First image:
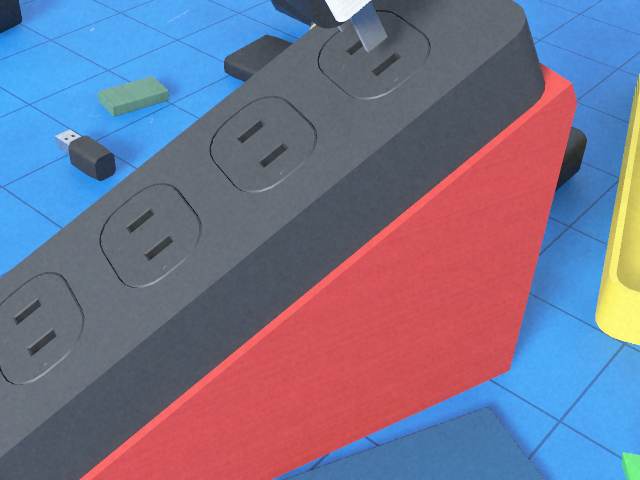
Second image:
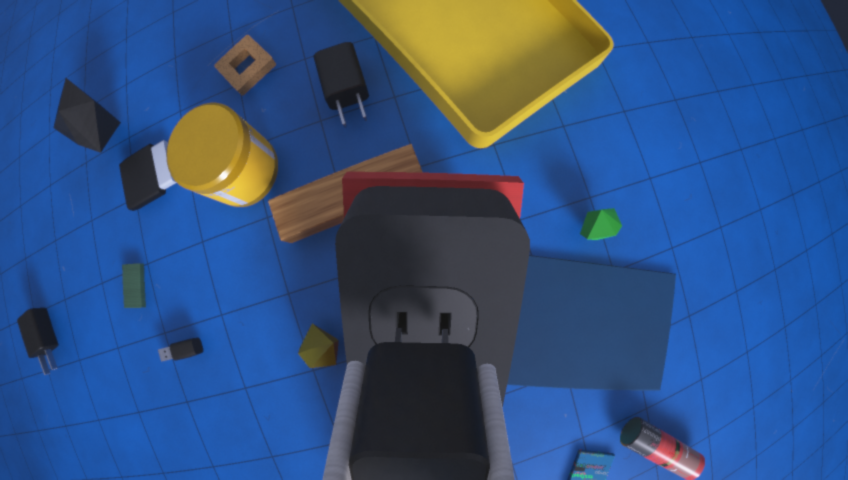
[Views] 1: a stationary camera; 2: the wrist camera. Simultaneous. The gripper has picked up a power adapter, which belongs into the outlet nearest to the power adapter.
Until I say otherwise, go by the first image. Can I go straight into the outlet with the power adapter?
Yes. It's lined up and straight, so push it straight in.
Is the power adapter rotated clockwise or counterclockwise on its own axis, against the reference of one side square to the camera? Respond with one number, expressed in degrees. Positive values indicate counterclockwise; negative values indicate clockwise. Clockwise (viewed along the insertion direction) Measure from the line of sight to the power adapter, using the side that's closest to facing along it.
18
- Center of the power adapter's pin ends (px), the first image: (363, 34)
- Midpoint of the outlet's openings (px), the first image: (372, 53)
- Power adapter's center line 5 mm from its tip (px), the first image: (356, 20)
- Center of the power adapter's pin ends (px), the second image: (421, 336)
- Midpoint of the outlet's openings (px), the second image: (423, 323)
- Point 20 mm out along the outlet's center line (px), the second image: (422, 369)
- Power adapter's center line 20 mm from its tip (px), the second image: (420, 386)
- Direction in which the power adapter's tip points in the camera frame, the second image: [0.00, -0.43, 0.90]
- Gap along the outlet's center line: 7 mm
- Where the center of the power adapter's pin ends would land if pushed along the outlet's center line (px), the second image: (422, 323)
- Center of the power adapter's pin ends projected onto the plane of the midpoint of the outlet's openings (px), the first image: (372, 52)
